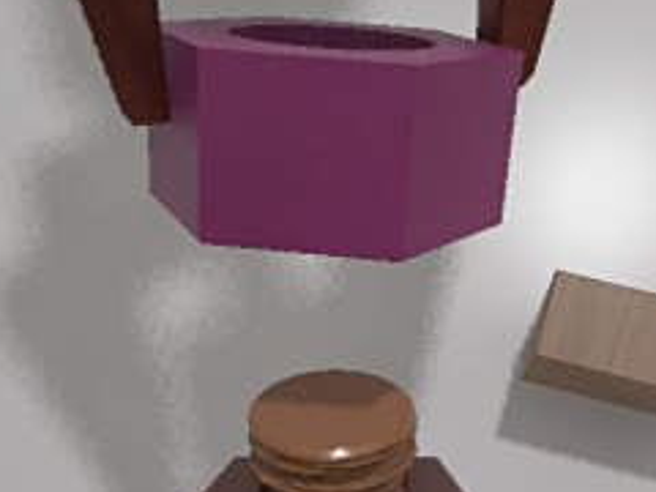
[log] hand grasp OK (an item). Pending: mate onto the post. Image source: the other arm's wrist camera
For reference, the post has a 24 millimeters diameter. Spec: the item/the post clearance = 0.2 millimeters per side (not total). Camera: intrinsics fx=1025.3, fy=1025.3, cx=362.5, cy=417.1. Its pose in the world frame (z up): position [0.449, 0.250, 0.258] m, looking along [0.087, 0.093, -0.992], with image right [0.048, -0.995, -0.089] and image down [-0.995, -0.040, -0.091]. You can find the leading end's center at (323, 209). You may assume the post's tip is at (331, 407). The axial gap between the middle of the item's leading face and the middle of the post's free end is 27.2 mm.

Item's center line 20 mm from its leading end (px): (331, 40)
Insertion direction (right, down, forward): [0.01, 0.86, 0.52]
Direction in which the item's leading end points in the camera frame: [-0.06, 0.90, 0.44]
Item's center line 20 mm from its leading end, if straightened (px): (317, 42)
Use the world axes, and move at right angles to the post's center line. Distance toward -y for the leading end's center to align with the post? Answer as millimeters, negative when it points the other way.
0.5
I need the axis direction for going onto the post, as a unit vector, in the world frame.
[-0.81, 0.00, -0.59]
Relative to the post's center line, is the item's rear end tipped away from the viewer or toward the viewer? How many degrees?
Away, 5°
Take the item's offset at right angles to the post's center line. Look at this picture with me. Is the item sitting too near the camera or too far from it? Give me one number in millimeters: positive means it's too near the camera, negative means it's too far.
-2.4 mm
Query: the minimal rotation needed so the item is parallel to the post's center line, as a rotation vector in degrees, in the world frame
[-2, -5, 3]
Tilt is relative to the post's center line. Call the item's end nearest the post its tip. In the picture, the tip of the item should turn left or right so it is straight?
right
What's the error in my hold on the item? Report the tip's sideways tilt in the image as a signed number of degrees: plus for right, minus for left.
-5°
